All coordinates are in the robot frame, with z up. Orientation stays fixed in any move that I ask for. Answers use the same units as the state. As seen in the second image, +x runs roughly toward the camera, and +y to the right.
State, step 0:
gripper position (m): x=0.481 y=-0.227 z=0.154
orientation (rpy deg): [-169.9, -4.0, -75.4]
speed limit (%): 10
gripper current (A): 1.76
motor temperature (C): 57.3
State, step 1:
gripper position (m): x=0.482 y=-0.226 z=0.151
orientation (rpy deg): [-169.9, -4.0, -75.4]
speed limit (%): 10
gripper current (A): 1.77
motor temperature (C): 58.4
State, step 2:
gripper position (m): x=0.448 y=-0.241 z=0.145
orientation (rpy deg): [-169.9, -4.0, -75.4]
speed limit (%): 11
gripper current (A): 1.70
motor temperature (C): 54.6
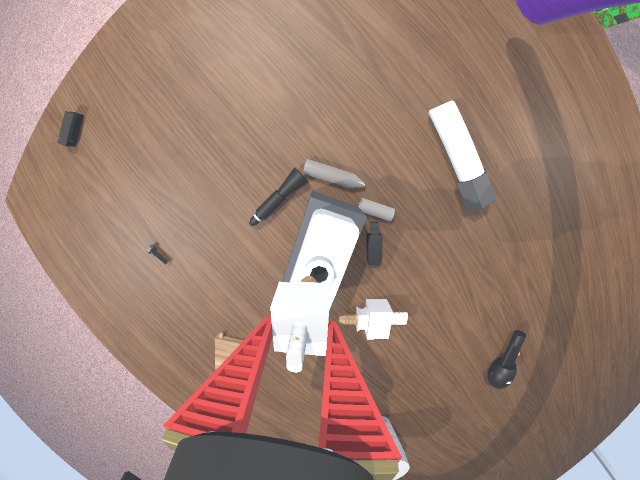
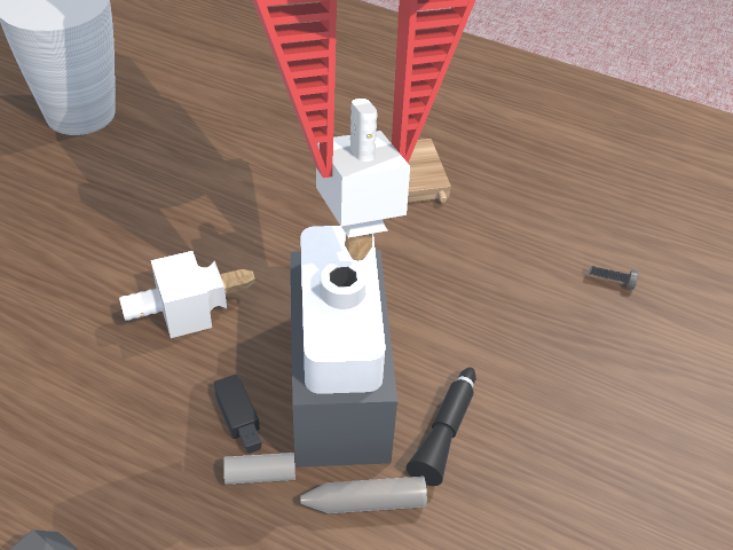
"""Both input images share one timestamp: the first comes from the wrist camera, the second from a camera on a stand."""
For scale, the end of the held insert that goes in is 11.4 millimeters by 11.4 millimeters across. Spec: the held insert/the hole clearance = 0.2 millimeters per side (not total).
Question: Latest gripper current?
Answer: 1.70 A
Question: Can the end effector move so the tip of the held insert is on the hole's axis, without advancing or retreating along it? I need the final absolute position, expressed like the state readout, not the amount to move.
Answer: x=0.449 y=-0.248 z=0.145
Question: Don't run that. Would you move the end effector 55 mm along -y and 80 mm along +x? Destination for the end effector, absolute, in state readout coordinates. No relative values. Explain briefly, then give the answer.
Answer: Now at x=0.448 y=-0.241 z=0.145
Move by x=0.080 y=-0.055 z=0.000
x: 0.448 + 0.080 = 0.528
y: -0.241 - 0.055 = -0.296
z: 0.145 + 0.000 = 0.145
Answer: x=0.528 y=-0.296 z=0.145
